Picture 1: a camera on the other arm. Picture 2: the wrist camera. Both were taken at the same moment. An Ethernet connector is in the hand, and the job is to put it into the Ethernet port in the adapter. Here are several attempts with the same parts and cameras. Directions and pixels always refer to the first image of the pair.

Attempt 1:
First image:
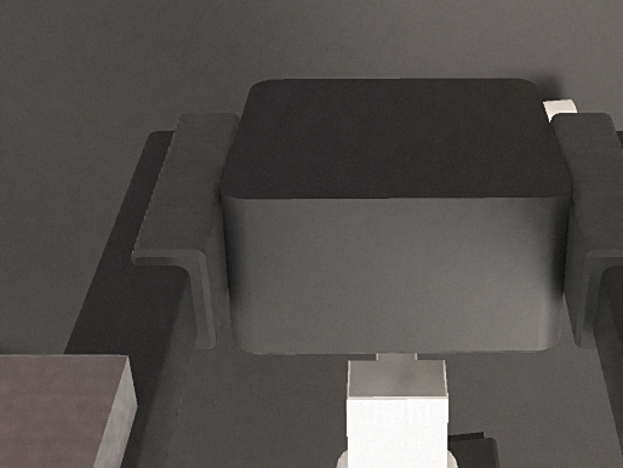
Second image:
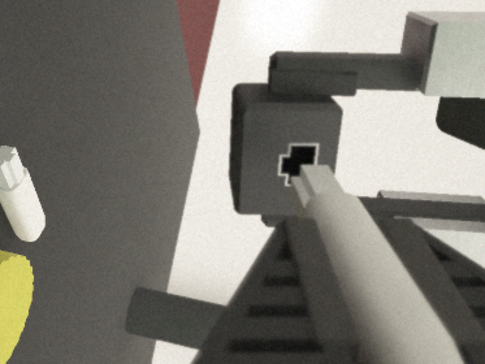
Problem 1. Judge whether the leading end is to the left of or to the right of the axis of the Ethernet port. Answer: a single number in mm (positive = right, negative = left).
0.0

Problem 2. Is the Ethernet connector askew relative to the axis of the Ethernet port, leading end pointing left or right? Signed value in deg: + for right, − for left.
0

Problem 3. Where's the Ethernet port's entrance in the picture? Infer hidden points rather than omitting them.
(397, 303)

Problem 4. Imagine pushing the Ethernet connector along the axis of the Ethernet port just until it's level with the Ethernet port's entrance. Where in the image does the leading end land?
(397, 303)

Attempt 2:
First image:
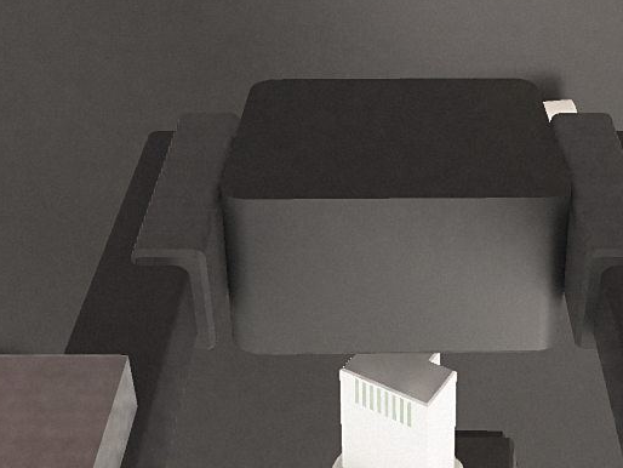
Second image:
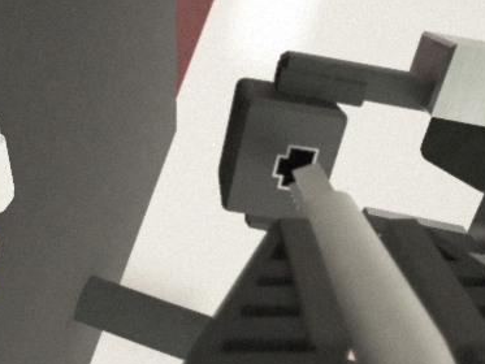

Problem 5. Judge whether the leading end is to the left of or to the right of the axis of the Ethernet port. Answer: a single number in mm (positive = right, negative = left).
0.1

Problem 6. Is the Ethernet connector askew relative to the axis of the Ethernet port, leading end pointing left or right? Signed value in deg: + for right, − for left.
0

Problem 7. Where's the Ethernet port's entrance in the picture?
(397, 303)

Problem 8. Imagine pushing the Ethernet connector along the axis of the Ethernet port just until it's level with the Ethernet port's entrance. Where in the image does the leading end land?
(398, 313)

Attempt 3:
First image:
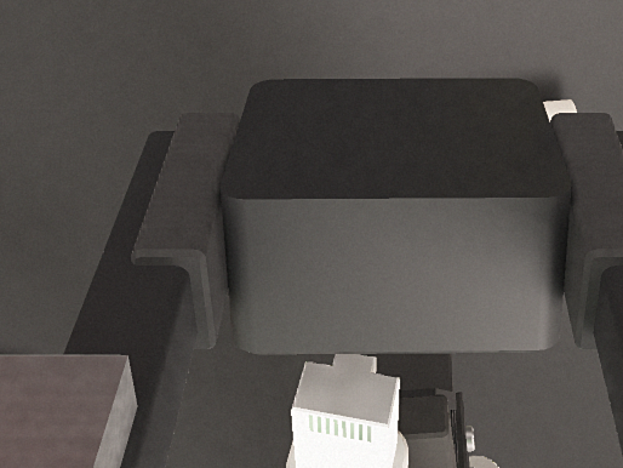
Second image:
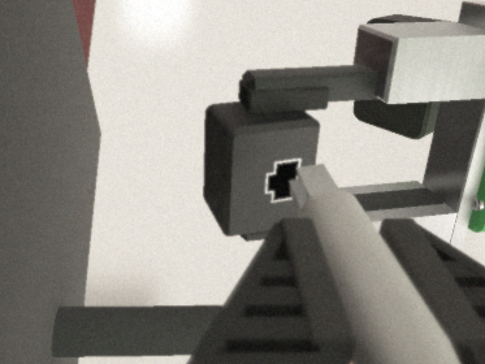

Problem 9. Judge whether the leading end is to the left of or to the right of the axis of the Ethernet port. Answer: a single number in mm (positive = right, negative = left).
-6.0

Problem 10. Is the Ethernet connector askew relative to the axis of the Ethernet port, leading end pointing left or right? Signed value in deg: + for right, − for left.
1

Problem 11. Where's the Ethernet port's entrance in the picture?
(397, 303)

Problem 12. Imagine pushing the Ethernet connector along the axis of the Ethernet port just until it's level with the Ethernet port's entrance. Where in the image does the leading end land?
(344, 303)

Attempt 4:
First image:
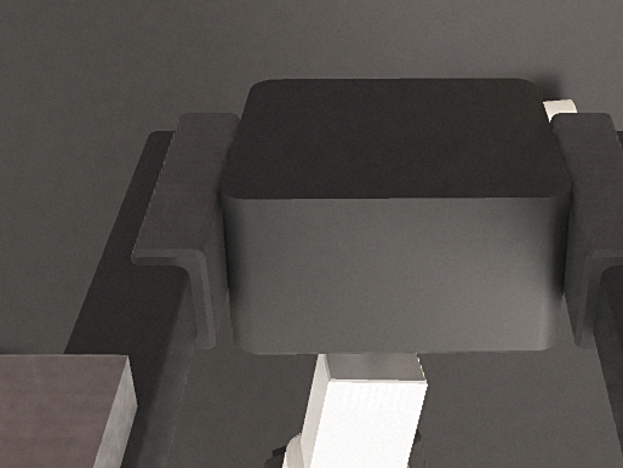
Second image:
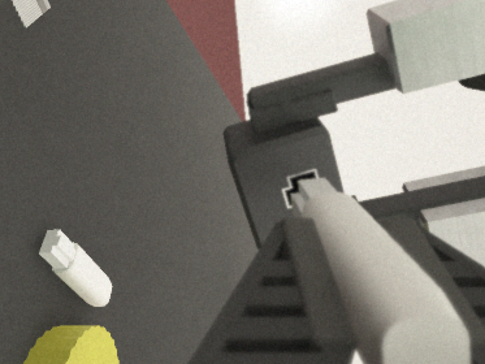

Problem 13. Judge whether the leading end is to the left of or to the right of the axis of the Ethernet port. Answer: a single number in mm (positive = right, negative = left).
-2.7

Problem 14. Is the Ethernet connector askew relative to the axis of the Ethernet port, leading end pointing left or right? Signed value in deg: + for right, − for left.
11

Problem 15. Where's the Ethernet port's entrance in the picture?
(397, 303)

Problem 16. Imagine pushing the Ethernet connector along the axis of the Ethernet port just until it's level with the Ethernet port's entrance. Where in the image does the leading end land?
(373, 304)
